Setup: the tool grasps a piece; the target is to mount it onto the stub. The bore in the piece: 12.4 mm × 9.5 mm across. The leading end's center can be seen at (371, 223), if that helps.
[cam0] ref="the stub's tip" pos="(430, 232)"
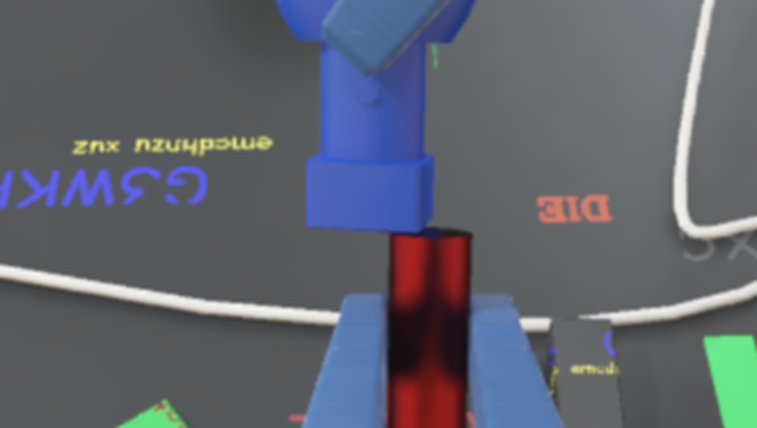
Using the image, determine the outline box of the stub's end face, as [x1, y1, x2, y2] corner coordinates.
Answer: [388, 226, 472, 239]

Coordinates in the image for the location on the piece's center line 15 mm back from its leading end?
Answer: (372, 114)

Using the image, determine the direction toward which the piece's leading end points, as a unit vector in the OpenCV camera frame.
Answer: [-0.02, 0.97, 0.23]

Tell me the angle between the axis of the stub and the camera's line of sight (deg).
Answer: 79.1 deg

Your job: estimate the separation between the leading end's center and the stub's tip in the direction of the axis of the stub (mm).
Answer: 0 mm

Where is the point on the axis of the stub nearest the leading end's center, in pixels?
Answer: (430, 230)

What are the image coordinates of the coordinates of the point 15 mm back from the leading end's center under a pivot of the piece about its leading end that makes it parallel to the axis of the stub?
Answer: (372, 114)

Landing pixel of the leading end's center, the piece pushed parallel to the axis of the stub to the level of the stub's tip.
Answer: (371, 225)

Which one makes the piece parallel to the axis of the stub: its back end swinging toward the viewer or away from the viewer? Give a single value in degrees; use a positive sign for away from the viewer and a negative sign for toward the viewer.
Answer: 0.0

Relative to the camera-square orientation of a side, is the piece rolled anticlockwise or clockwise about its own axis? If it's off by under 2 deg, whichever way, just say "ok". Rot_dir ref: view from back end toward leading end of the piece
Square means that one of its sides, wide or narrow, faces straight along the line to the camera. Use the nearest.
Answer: Clockwise
